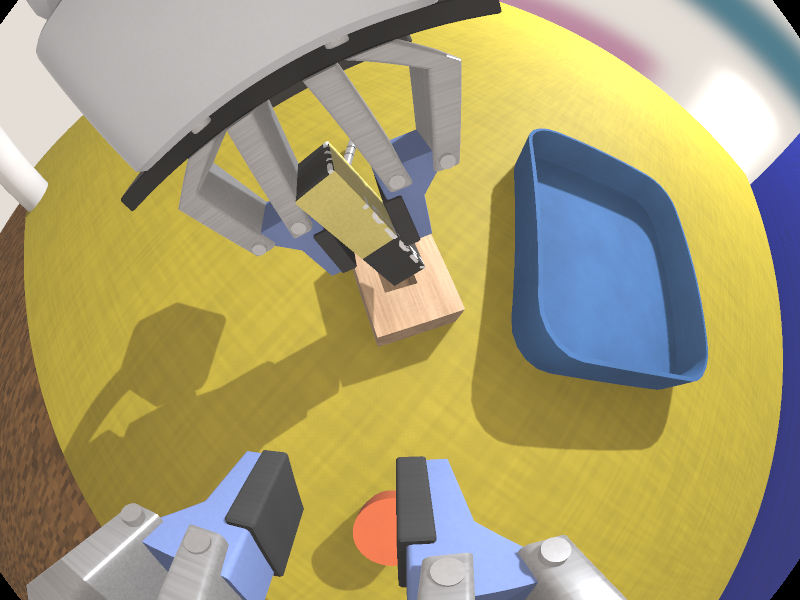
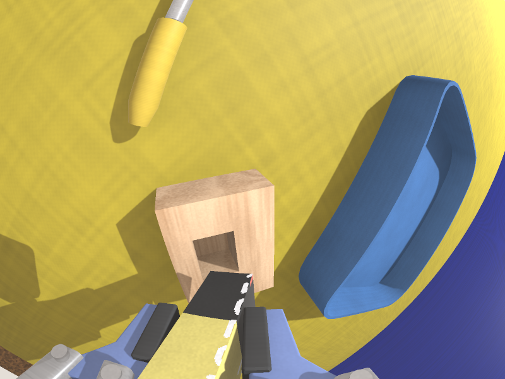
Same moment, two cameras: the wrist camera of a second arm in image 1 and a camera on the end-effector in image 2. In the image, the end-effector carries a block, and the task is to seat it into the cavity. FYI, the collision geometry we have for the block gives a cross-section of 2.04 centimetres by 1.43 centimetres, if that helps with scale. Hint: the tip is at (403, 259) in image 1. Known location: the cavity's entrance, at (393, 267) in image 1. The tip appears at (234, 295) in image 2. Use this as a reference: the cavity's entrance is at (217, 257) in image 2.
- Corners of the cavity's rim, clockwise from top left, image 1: (370, 252), (401, 244), (417, 283), (384, 292)
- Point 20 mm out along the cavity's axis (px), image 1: (395, 244)
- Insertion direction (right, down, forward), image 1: [-0.05, 0.37, 0.93]
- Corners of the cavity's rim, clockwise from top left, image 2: (191, 240), (233, 230), (239, 271), (203, 280)
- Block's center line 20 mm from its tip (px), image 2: (217, 336)
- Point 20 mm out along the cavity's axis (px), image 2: (231, 297)
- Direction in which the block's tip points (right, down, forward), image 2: [0.19, -0.21, 0.96]
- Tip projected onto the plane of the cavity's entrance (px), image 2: (223, 265)
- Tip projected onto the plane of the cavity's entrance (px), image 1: (400, 276)
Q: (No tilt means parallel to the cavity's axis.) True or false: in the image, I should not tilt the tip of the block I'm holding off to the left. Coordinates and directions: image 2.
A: False
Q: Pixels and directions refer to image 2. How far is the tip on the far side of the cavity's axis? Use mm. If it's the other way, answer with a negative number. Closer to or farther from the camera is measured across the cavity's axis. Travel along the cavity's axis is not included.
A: 5.3
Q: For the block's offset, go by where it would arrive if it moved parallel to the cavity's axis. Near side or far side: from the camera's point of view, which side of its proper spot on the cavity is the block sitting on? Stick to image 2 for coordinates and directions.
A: Far side
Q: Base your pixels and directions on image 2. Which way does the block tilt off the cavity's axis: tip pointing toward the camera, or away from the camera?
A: Away
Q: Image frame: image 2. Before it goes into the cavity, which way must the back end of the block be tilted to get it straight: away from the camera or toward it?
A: The back end must be tilted 20° away from the camera.
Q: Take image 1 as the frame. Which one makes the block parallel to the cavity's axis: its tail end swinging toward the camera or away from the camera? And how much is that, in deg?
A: 1 degree toward
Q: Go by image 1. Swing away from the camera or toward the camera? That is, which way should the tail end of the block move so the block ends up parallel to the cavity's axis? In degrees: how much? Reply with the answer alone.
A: 1 degree toward
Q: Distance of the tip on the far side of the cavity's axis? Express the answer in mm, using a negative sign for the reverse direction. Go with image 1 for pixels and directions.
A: -3.9
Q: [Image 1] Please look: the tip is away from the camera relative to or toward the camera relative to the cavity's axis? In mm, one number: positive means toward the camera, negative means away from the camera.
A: 3.9
